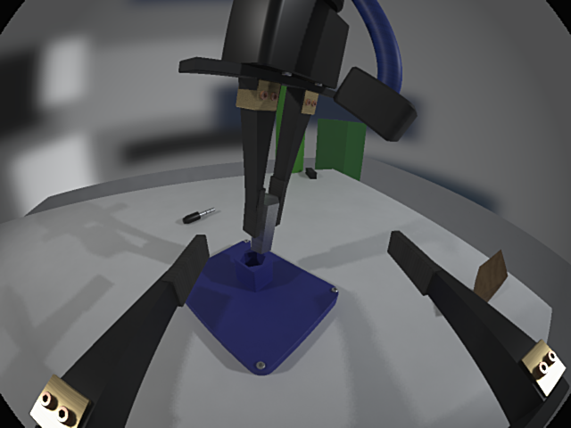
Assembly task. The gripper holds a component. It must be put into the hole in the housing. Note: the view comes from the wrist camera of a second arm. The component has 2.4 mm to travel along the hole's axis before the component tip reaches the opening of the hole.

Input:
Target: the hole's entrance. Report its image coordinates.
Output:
[252, 258]
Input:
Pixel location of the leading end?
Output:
[260, 246]
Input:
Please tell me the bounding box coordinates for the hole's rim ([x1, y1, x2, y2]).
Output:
[240, 251, 265, 266]
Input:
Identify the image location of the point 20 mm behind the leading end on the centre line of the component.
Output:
[262, 228]
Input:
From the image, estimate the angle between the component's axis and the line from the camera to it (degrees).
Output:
49°
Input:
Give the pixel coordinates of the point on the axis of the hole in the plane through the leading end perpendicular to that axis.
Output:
[252, 256]
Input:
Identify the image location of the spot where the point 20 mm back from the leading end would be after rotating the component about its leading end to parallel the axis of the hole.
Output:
[259, 226]
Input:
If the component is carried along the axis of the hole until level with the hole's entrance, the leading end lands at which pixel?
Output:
[260, 248]
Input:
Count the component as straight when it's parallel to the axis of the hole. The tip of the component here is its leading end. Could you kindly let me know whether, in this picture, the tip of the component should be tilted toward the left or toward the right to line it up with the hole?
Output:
The tip should be tilted toward the right.
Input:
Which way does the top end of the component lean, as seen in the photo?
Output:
Right
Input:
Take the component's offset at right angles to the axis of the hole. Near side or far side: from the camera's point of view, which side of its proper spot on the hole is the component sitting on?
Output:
Far side
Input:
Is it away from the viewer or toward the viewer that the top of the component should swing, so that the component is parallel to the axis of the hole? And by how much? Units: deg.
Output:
away, 7°
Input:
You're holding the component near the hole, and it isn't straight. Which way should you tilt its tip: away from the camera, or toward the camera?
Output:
toward
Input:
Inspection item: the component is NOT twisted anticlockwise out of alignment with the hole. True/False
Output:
False
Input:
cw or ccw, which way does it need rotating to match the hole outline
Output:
cw
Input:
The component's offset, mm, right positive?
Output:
7.2 mm
